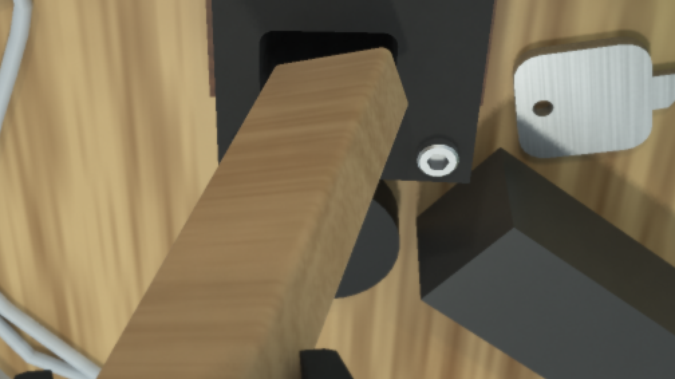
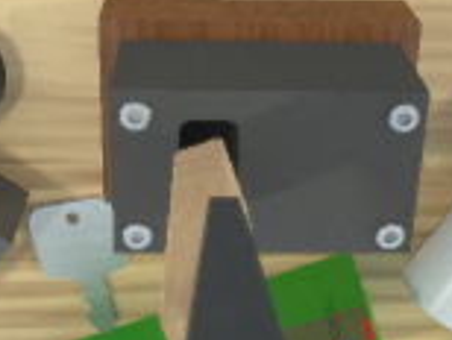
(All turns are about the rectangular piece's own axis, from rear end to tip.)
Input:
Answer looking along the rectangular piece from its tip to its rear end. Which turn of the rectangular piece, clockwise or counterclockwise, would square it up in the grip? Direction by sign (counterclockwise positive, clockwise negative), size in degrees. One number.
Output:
20
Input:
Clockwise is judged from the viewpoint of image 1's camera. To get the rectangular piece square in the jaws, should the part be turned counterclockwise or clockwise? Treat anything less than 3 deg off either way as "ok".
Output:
Clockwise
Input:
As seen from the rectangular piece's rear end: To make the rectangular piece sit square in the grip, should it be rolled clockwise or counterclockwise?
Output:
Clockwise
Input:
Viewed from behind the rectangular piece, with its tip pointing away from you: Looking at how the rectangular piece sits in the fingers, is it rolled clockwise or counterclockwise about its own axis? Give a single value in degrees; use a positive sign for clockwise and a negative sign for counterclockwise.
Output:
-20
